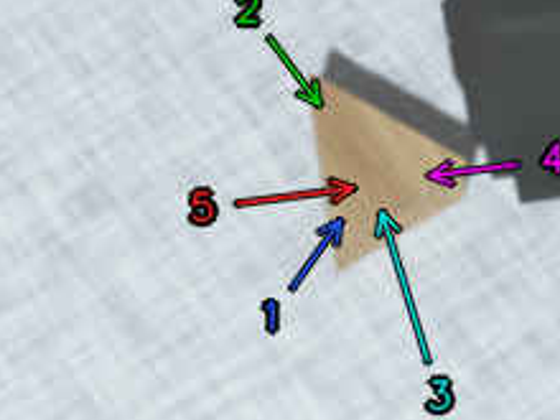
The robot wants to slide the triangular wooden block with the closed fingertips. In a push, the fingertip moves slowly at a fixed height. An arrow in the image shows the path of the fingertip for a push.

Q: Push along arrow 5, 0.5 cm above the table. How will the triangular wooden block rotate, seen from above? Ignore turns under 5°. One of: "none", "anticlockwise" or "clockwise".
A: none
